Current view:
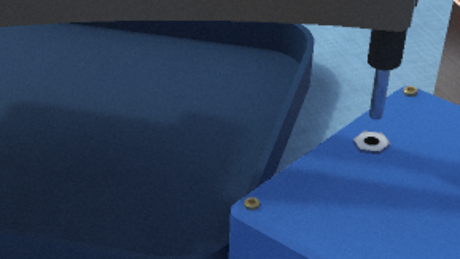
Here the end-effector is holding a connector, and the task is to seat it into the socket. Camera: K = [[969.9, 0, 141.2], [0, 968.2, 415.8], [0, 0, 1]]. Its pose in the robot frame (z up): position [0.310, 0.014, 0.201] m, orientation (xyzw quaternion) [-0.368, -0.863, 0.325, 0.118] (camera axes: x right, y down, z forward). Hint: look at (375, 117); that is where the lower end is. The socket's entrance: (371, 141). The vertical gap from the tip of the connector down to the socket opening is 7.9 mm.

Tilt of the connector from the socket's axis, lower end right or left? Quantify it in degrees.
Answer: Right, 1°
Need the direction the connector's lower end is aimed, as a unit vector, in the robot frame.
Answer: [-0.05, -0.02, -1.00]
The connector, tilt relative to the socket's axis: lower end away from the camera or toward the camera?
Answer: Away
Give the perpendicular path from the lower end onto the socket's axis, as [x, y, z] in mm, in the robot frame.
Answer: [0.0, 0.0, 0.0]
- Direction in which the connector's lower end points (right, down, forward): [0.06, 0.61, 0.79]
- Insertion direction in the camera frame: [0.04, 0.65, 0.76]
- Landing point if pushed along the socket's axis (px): (371, 141)
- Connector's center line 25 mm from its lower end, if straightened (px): (389, 34)
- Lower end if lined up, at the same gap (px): (375, 117)
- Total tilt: 3°
